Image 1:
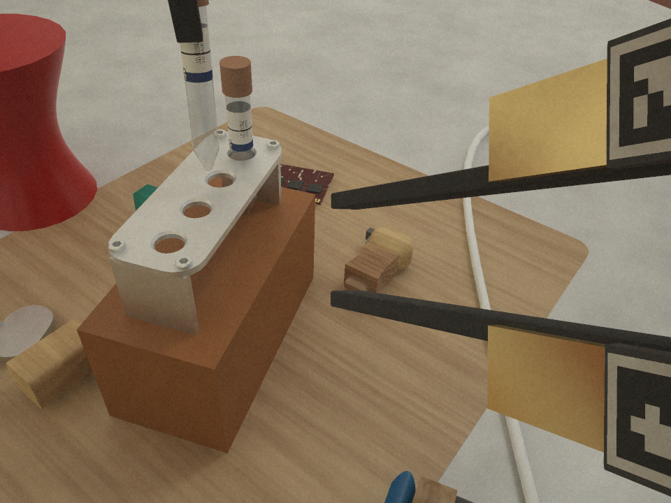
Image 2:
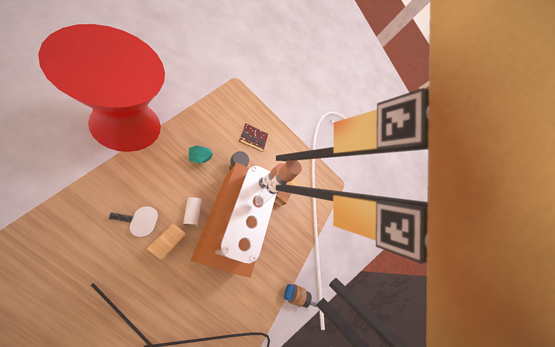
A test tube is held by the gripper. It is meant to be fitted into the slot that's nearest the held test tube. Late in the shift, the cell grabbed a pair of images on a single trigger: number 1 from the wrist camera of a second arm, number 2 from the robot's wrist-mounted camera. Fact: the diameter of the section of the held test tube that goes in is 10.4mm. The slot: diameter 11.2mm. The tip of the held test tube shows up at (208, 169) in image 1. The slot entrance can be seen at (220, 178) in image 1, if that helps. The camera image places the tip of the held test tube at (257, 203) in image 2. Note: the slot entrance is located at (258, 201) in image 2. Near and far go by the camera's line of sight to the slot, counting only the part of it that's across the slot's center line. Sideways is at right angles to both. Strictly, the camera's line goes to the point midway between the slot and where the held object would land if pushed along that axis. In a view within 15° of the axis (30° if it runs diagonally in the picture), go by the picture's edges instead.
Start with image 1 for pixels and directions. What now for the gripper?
Tilt the test tube's back end 8 degrees nearer to the camera, pivoting on its tip. Shift the test tube 5 mm to the right and 3 mm further from the camera. Then slide it straight in.
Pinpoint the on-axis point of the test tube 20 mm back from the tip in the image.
(203, 123)
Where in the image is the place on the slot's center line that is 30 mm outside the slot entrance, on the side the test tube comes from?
(213, 114)
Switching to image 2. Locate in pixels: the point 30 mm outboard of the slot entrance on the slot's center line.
(270, 194)
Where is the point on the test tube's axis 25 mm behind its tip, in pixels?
(266, 194)
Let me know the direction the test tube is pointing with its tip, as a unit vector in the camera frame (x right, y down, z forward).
[-0.42, 0.46, 0.79]
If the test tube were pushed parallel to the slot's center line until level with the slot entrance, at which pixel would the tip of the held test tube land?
(254, 205)
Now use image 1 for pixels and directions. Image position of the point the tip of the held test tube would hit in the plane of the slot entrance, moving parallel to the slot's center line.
(210, 183)
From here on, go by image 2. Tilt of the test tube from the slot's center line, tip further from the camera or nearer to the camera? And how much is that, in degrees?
4 degrees nearer
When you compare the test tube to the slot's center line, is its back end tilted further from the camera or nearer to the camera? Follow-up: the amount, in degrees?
4 degrees further
